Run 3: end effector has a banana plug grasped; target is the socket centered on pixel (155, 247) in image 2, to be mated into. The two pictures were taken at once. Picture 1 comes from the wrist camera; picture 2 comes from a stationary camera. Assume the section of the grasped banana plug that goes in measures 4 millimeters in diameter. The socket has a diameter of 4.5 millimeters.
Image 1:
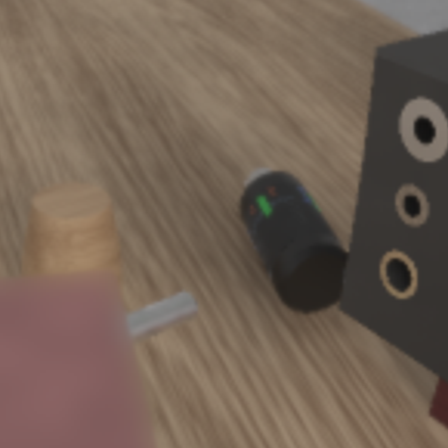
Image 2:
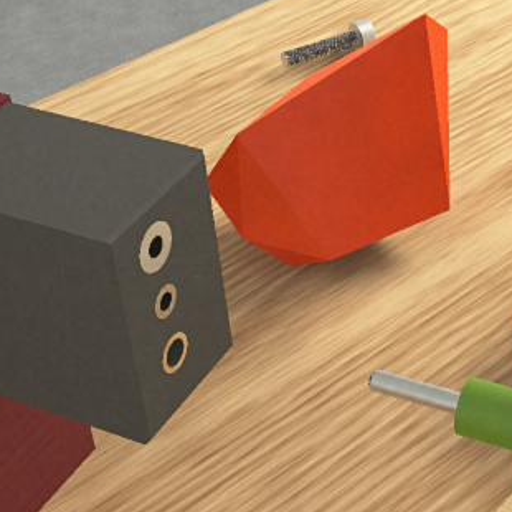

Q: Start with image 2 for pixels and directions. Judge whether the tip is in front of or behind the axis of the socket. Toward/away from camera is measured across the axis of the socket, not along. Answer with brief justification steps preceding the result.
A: Image 2: tip at (372, 379), socket at (155, 247)
Image 1: tip at (191, 304), socket at (424, 130)
Let g be the gap along the axis, d the offset away from image 2's camera, and s the offset downward in image 2
s ≈ 12.0 mm
In image 2 it looks 43.0 mm out along the axis: 0.85 g + 0.53 d - 0.01 s = 43.0
In image 1 it looks 11.5 mm across the axis (down is positive): 0.99 d + 0.17 s = 11.5
Solving: g = 44.8 mm, d = 9.6 mm
Answer: Behind
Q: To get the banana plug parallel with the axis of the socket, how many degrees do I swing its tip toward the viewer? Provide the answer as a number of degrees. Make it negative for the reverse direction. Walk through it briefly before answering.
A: If it were straight, the banana plug would be seen about 69° from end-on
It's seen about 70° from end-on
Its back end leans 70 - 69 = 1° away from the viewer, so its tip points toward the viewer
Answer: -1
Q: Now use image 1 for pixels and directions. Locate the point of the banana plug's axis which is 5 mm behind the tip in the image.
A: (162, 316)
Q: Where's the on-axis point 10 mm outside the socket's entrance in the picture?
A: (384, 144)
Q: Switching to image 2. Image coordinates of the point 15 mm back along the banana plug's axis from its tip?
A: (449, 401)
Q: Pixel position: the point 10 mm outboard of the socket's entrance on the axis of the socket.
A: (201, 259)
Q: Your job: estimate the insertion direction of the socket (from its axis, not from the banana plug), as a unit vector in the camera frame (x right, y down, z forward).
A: [-0.91, -0.22, 0.35]
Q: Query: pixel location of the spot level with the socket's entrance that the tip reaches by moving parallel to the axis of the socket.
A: (162, 316)
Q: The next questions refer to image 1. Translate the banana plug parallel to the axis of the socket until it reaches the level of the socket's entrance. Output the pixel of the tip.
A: (401, 214)
